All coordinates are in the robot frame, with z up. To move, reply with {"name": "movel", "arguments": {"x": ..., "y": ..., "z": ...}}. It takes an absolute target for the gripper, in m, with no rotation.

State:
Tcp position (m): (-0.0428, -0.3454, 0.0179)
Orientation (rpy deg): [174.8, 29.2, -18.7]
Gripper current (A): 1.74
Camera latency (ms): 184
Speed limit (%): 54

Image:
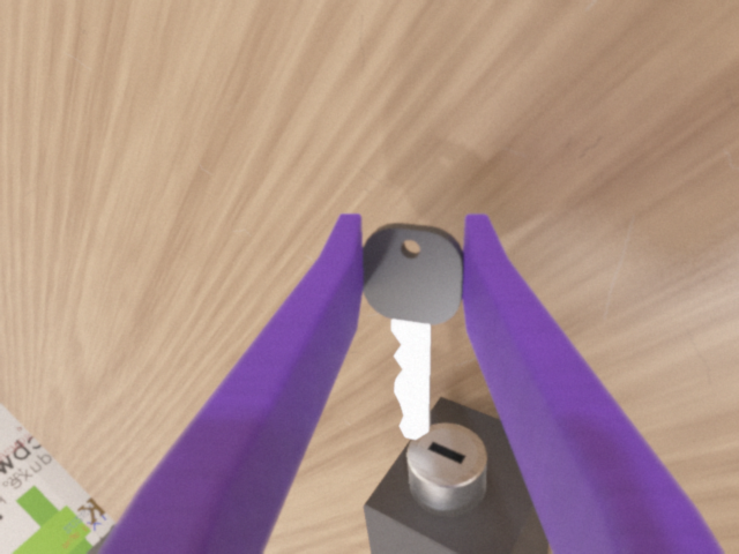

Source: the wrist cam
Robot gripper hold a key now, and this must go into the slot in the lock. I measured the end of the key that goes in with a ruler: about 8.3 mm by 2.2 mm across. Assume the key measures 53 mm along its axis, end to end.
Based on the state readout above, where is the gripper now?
(-0.0428, -0.3454, 0.0179)

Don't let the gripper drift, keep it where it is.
{"name": "movel", "arguments": {"x": -0.0428, "y": -0.3454, "z": 0.0179}}
